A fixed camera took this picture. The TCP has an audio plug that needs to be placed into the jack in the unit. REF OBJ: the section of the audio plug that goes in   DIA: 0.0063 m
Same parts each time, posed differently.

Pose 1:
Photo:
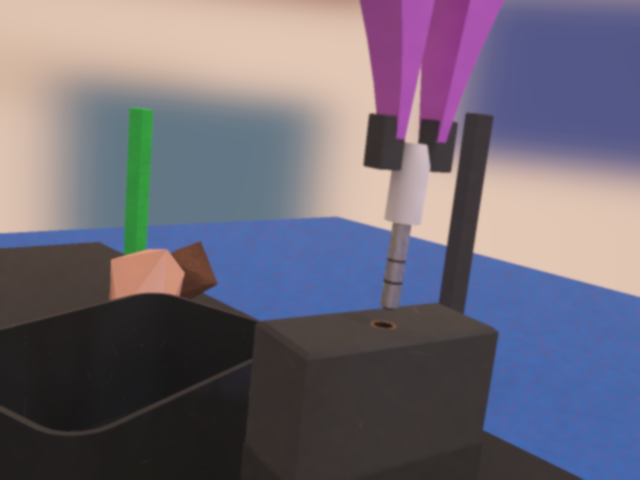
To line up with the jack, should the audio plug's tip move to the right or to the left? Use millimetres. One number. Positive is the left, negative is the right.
1.2
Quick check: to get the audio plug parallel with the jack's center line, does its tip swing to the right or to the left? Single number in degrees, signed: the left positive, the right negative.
-1.6
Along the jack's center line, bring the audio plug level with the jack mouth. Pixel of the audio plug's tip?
[386, 326]
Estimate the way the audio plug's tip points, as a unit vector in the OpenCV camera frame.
[-0.13, 0.98, 0.17]

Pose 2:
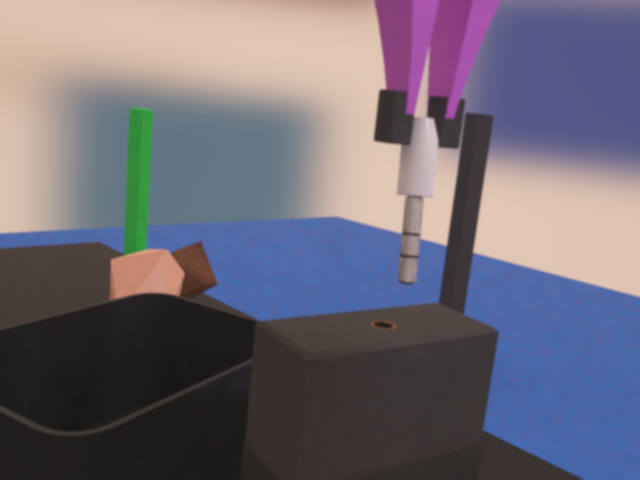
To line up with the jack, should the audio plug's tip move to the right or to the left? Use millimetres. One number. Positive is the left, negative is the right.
6.1
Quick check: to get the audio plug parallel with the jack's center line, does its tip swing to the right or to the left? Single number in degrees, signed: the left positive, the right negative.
2.2
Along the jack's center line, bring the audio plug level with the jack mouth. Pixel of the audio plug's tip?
[401, 326]
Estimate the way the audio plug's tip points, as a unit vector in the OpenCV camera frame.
[-0.08, 1.00, 0.05]

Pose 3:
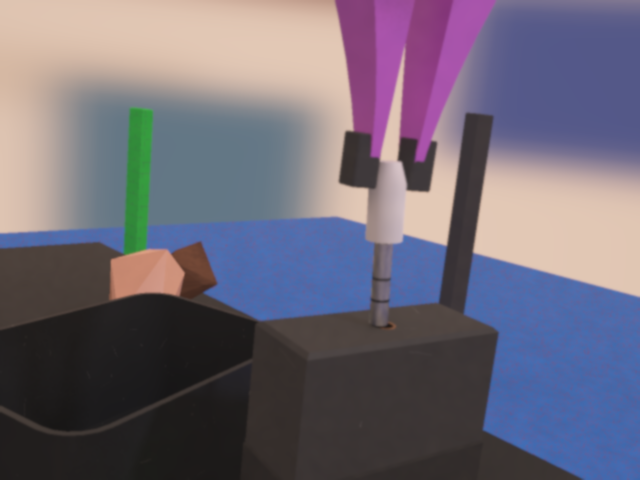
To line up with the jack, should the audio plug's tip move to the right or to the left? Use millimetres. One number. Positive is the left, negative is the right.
-1.7
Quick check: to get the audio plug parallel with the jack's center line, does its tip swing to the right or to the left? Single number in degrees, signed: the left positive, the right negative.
3.1
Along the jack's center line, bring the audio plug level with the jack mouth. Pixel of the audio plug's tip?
[378, 326]
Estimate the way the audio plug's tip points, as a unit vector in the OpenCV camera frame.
[-0.04, 0.98, 0.21]

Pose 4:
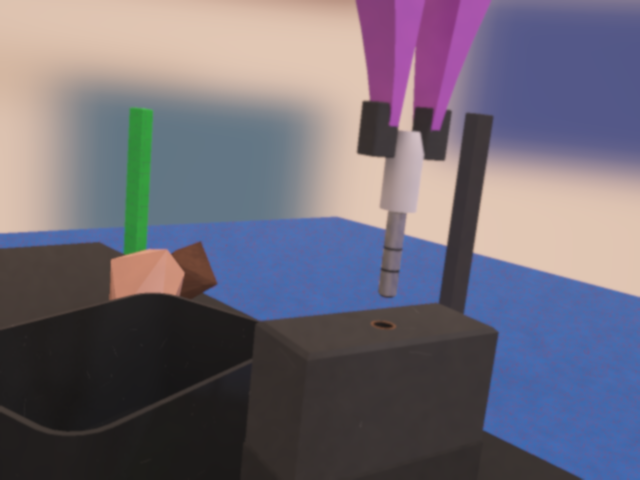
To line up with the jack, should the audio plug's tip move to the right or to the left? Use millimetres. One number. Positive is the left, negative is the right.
0.0
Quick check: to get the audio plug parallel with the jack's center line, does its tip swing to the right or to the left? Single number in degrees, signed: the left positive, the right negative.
0.0
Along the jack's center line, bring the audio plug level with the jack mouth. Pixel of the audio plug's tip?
[383, 324]
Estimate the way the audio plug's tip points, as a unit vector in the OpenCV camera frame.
[-0.10, 0.98, 0.19]

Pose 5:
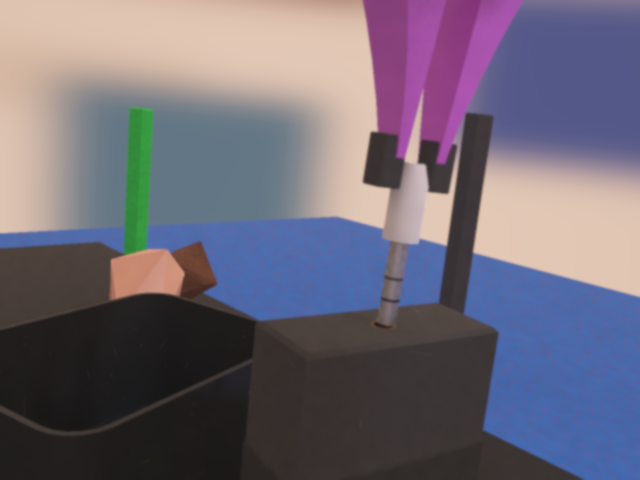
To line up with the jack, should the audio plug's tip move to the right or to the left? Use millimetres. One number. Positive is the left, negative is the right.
0.8
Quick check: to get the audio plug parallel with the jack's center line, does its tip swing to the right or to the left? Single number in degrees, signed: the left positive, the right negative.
-2.4
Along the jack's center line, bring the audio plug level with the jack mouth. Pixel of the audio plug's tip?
[385, 326]
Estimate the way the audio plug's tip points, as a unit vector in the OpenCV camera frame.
[-0.15, 0.98, 0.16]

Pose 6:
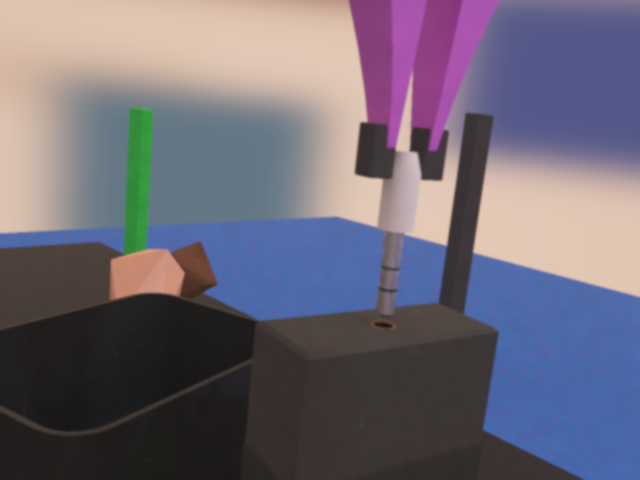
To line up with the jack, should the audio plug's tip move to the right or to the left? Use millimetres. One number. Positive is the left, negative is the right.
0.0
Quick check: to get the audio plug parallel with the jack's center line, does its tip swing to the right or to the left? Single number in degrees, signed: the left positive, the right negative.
0.0
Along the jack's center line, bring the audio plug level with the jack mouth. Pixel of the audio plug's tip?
[383, 325]
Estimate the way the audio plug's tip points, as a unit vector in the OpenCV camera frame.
[-0.10, 0.98, 0.19]

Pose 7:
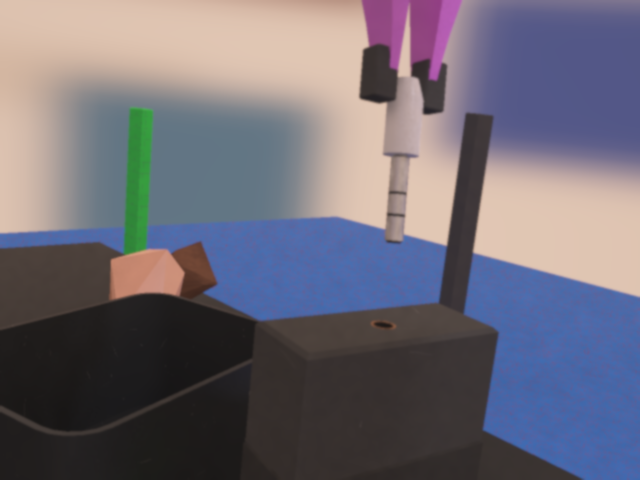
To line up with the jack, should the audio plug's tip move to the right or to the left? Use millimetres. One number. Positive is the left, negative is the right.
0.0
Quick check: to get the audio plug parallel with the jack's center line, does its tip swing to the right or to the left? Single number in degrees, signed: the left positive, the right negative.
2.6
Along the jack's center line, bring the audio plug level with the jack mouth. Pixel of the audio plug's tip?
[383, 322]
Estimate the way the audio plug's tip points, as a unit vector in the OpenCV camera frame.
[-0.08, 1.00, -0.01]

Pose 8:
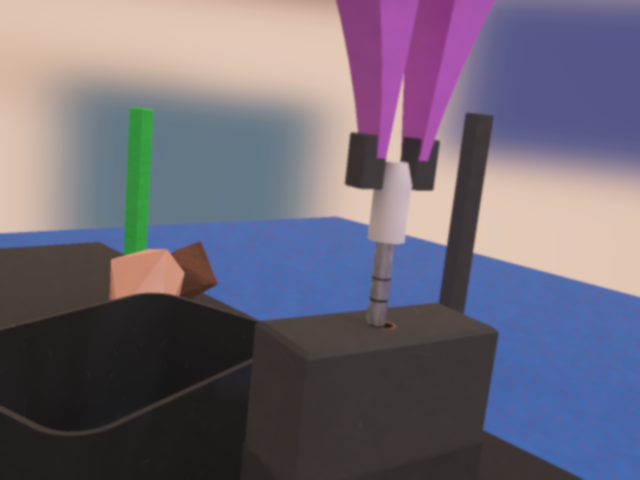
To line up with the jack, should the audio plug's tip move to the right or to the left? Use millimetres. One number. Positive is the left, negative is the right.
-2.6
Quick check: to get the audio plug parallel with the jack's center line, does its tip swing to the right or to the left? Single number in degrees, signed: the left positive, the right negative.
0.0
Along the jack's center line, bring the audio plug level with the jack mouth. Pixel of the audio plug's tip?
[375, 325]
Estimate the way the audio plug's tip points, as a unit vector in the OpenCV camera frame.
[-0.10, 0.98, 0.19]
